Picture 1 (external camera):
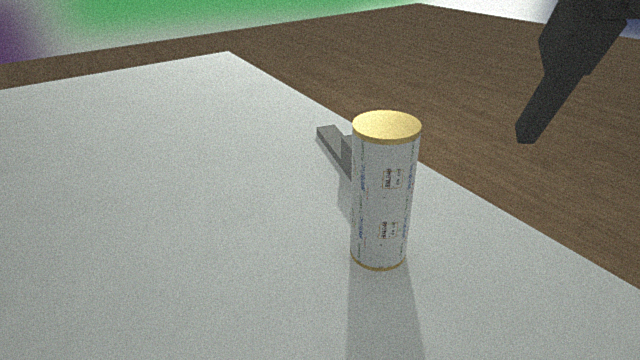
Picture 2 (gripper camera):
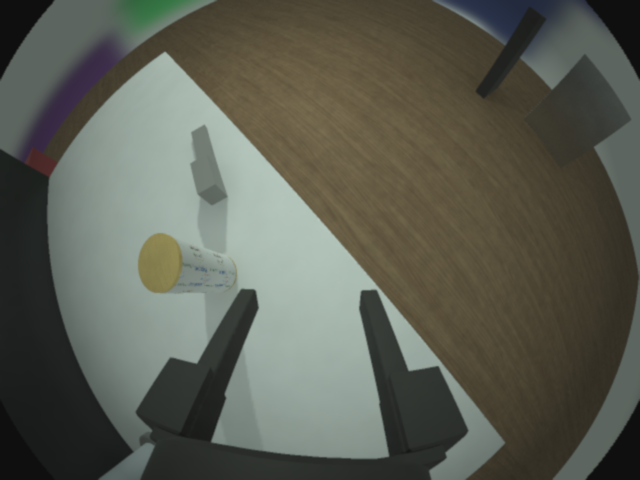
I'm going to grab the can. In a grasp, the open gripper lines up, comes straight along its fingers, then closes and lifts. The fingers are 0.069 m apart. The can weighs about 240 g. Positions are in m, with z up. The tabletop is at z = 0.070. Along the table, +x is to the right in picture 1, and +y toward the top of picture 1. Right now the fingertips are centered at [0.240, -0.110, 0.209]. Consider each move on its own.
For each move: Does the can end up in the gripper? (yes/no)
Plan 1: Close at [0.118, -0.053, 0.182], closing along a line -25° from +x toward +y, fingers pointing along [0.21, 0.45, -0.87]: yes
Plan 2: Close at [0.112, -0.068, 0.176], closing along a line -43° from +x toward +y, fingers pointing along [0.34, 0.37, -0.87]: yes
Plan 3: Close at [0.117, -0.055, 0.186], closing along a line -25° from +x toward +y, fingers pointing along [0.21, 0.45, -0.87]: yes
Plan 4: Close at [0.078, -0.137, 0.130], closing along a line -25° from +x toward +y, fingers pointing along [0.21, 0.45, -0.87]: no
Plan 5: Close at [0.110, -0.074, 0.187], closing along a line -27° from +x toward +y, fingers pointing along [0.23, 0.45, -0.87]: yes
